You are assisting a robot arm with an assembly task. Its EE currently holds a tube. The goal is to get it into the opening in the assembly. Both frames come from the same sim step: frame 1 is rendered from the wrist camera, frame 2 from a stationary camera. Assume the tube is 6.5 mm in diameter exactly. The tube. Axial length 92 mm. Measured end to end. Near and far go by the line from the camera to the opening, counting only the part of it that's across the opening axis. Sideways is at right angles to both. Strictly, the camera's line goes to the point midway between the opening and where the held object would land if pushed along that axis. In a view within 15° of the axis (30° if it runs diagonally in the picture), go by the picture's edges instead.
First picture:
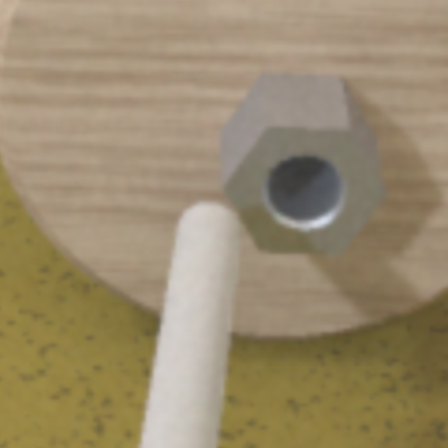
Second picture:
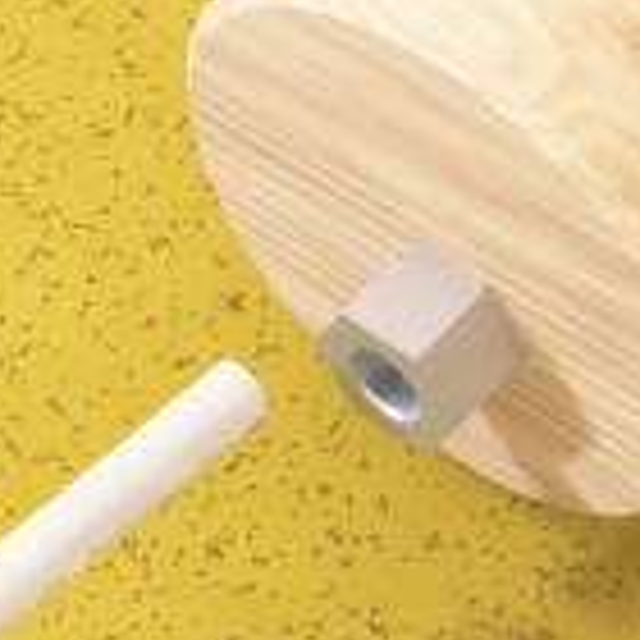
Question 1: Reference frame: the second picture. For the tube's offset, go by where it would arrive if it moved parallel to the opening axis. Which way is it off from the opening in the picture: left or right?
Left
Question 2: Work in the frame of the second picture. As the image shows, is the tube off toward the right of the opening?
No
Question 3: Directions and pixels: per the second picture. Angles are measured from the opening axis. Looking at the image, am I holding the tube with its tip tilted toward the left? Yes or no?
No
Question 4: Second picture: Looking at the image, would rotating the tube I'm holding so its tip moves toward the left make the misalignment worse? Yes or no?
No
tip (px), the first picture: (209, 231)
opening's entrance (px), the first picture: (304, 191)
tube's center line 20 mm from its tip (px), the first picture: (191, 356)
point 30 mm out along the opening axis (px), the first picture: (325, 377)
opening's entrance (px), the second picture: (384, 385)
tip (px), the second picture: (244, 388)
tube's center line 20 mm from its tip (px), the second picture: (87, 517)
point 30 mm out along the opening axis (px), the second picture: (173, 598)
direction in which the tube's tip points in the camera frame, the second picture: [0.68, -0.55, 0.48]
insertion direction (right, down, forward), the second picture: [0.61, -0.60, 0.53]
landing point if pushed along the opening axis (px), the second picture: (301, 332)
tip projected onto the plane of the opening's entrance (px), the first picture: (208, 186)
